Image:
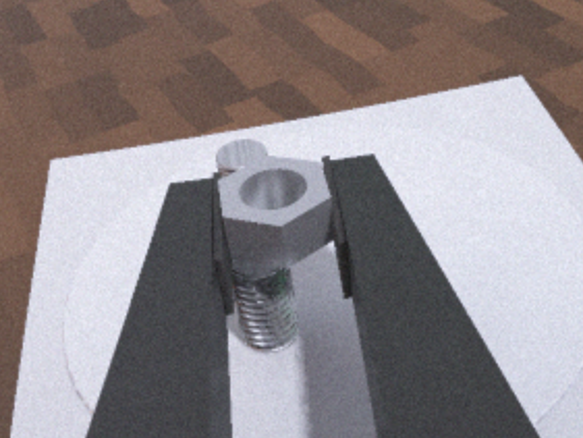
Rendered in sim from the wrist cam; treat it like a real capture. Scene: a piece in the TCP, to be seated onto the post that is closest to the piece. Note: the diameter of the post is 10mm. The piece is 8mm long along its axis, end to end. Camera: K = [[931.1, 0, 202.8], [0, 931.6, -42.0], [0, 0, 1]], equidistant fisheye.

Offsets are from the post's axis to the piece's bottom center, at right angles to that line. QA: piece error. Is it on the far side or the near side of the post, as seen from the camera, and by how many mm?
Near side, 1.0 mm
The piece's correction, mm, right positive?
-4.2 mm
